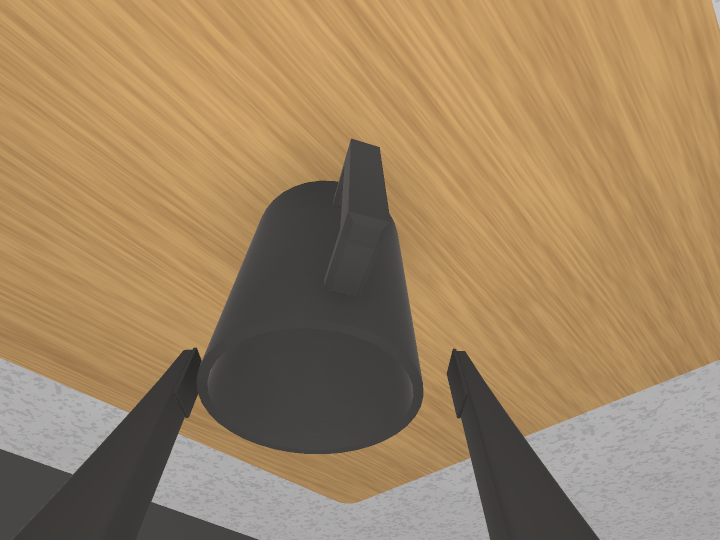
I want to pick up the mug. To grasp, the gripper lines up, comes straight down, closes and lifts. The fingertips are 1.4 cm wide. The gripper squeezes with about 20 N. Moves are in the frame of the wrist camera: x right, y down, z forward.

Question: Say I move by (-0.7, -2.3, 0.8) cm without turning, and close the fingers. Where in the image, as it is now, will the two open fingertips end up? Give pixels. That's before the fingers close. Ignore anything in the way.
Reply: (192, 295) and (425, 296)

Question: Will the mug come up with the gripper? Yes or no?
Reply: Yes

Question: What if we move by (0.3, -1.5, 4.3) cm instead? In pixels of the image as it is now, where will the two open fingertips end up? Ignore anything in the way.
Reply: (246, 307) and (433, 308)

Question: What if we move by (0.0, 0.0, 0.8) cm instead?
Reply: (210, 355) and (444, 356)
